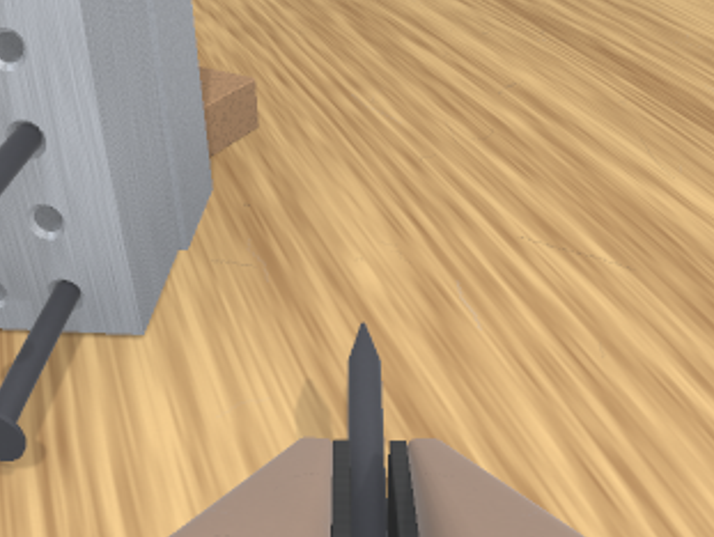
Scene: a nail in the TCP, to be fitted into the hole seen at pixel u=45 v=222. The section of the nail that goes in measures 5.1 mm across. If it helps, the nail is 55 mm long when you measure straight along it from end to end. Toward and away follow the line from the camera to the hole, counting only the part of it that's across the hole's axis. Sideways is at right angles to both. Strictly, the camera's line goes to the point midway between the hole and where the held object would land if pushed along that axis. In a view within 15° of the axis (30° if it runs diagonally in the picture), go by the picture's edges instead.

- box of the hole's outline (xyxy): [32, 209, 60, 234]
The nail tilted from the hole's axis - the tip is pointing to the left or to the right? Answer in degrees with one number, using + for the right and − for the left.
-8
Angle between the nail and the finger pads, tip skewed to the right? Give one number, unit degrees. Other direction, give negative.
-1
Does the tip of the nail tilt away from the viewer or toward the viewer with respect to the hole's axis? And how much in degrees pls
8 degrees toward
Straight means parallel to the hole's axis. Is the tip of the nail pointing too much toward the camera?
Yes
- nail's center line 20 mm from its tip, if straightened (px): [354, 414]
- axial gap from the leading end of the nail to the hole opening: 12 mm
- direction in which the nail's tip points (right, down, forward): [0.01, -0.76, 0.64]
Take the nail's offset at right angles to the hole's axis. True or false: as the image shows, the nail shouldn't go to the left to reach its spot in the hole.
False
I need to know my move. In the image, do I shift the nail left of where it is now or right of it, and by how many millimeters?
Left of it, 56 mm
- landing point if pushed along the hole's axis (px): [366, 280]
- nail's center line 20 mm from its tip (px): [365, 430]
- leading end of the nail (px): [363, 324]
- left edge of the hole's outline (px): [32, 217]
